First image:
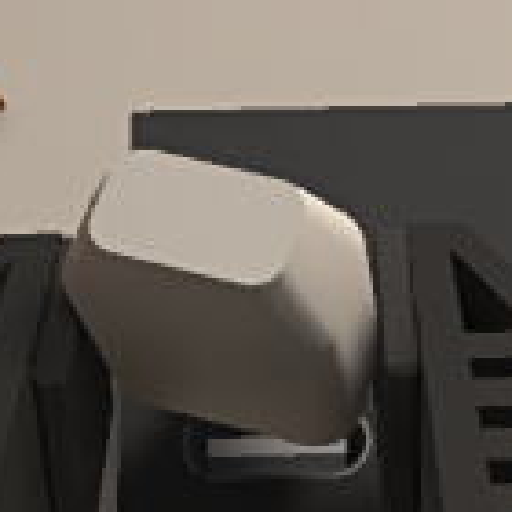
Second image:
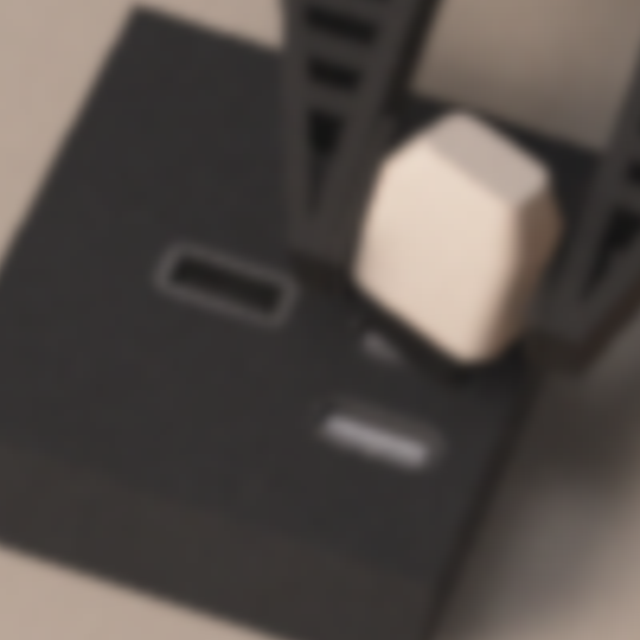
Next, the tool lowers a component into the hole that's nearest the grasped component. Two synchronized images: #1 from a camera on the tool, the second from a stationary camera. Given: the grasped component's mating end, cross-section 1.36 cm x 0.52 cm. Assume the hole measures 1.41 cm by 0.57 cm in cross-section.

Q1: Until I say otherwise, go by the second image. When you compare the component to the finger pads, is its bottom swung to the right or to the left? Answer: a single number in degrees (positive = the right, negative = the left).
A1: -5.6
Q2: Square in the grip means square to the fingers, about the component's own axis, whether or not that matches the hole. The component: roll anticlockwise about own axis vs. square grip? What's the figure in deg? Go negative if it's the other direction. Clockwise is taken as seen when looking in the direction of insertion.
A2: -19.4
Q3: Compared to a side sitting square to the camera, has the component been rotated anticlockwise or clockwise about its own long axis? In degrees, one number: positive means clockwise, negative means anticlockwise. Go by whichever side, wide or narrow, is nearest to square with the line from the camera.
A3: 23.1
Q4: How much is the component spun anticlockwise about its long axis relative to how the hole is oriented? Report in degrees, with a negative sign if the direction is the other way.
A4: -19.5
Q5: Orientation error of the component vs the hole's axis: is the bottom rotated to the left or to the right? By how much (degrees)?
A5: 5.9° left
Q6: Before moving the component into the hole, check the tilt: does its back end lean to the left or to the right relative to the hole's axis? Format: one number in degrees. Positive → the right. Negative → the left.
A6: 5.9
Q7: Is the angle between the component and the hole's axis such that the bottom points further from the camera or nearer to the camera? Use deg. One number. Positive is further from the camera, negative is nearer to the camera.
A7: -1.3
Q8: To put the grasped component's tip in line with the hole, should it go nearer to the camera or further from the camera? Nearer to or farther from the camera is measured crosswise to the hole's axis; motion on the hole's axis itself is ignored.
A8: Further
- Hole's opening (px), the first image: (276, 441)
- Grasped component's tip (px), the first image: (265, 403)
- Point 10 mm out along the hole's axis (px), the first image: (271, 387)
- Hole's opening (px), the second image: (416, 346)
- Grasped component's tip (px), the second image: (418, 349)
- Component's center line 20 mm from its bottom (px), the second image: (462, 226)
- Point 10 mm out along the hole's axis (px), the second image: (428, 285)
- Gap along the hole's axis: 2.2 mm
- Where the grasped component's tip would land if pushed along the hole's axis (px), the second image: (416, 363)
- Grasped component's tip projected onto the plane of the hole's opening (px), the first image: (267, 415)
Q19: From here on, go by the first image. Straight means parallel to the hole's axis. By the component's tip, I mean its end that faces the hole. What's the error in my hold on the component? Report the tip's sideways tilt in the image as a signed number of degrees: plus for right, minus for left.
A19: 5.8°
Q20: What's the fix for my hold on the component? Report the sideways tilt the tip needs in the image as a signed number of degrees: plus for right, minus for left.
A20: -5.8°
